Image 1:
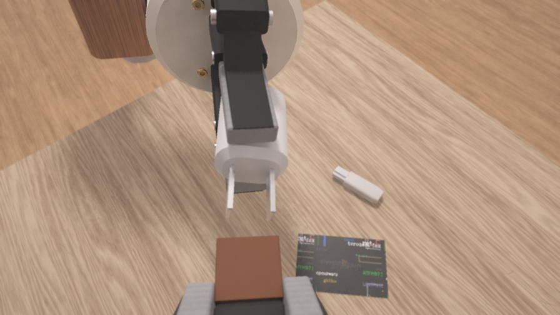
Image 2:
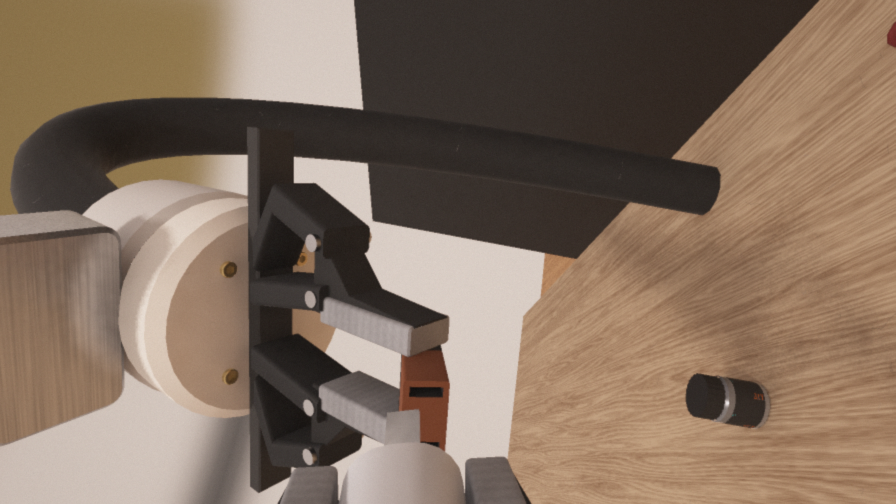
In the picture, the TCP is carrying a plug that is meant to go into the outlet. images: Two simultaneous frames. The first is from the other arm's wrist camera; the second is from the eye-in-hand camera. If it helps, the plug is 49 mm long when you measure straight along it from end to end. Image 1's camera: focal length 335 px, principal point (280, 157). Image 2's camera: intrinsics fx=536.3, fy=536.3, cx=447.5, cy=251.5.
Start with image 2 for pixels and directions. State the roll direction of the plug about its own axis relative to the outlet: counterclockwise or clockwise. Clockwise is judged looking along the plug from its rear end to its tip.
Counterclockwise
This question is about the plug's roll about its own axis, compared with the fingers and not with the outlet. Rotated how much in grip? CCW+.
+5°
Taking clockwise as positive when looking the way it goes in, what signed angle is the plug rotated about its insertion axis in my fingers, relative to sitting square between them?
-5°
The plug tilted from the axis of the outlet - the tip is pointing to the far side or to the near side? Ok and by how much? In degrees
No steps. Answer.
Near side, 2°
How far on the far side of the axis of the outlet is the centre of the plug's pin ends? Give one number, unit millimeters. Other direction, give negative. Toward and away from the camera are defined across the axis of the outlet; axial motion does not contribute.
0.3
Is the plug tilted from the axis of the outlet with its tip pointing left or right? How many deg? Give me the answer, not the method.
Right, 2°
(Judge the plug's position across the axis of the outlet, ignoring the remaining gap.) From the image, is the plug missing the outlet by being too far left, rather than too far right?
Yes
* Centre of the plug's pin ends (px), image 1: (250, 215)
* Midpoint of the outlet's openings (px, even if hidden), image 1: (248, 243)
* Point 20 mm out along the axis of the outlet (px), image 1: (246, 186)
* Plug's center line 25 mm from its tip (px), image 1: (251, 148)
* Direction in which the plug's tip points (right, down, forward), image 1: [0.03, 0.81, -0.58]
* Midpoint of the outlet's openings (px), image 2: (424, 419)
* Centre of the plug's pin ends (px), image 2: (406, 441)
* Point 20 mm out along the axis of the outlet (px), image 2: (430, 477)
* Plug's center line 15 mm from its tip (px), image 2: (405, 492)
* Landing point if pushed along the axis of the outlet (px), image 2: (406, 422)
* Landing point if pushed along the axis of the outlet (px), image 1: (250, 238)
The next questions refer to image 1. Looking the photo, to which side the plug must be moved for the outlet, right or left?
Left
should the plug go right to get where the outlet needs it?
no
